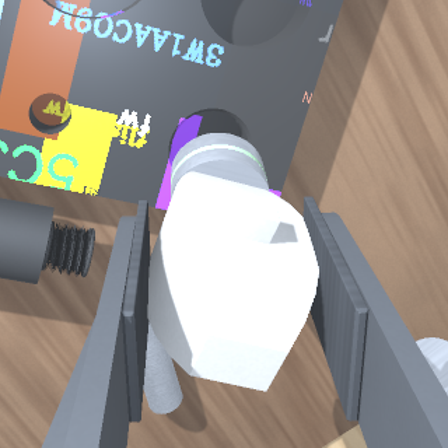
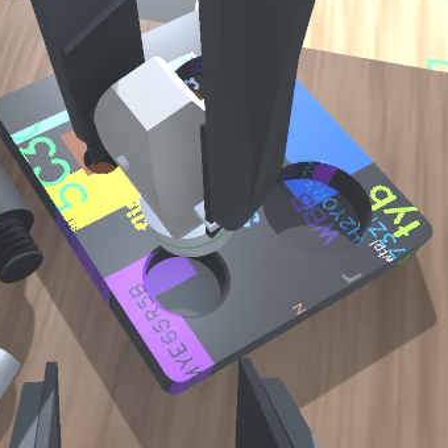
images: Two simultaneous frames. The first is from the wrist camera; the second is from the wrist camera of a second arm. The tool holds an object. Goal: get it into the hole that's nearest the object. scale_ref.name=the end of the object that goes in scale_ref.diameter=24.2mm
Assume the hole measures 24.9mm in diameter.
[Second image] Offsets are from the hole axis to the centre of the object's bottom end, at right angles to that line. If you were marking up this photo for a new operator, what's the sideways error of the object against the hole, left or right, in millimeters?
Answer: Left, 3 mm
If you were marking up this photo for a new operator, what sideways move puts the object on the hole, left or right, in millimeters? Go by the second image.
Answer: Right, 3 mm
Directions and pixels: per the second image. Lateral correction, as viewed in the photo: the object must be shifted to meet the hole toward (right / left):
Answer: Right
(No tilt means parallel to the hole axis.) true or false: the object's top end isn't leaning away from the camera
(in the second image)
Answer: true
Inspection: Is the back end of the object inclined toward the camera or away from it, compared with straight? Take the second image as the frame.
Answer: The back end is inclined 9.3° toward the camera.
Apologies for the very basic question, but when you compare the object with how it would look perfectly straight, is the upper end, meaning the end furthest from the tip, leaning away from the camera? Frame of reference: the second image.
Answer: No
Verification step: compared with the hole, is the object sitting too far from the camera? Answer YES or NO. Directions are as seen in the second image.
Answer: YES
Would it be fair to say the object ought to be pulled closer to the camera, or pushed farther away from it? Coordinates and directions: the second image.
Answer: pulled
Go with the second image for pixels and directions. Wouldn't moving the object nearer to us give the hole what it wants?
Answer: Yes
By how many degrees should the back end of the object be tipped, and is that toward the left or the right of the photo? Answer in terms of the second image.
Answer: 14.6°, toward the right.
